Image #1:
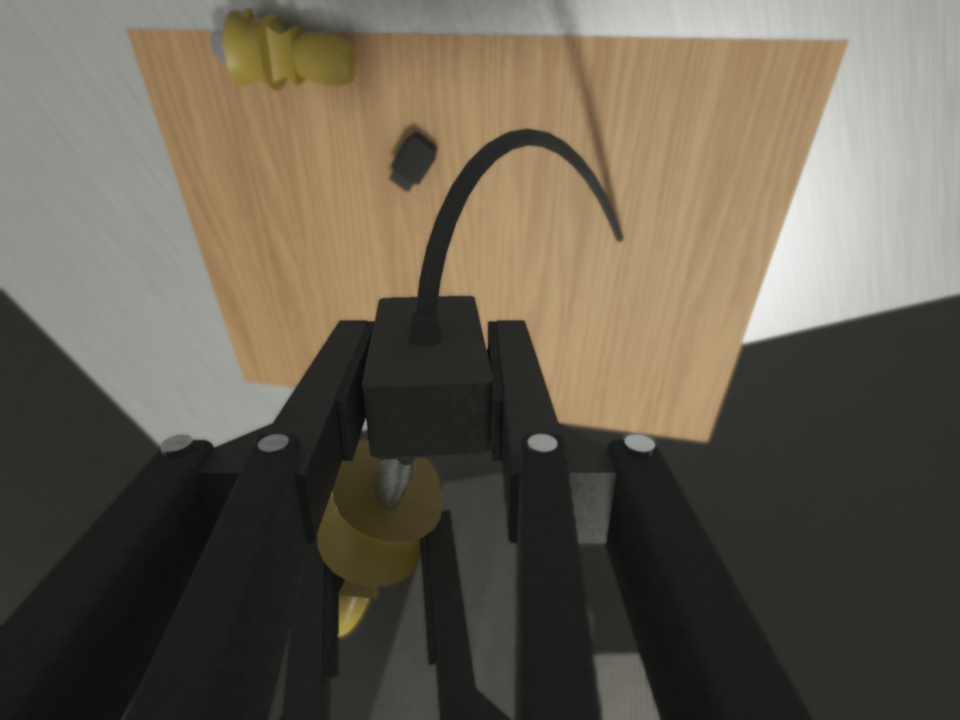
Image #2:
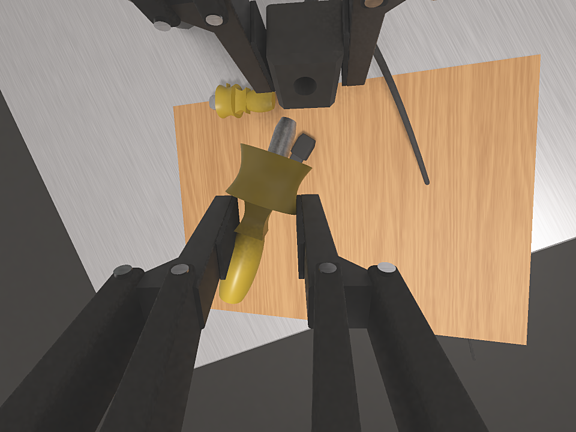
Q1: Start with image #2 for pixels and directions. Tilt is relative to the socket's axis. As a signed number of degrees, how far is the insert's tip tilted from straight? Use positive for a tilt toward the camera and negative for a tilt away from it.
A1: +8°

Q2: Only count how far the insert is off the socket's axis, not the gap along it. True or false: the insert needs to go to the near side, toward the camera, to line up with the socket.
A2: True

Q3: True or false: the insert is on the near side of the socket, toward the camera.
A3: False

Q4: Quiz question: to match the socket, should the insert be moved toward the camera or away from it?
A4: Toward it

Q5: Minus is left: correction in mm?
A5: 6.5 mm

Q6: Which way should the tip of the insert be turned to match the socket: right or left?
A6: Left
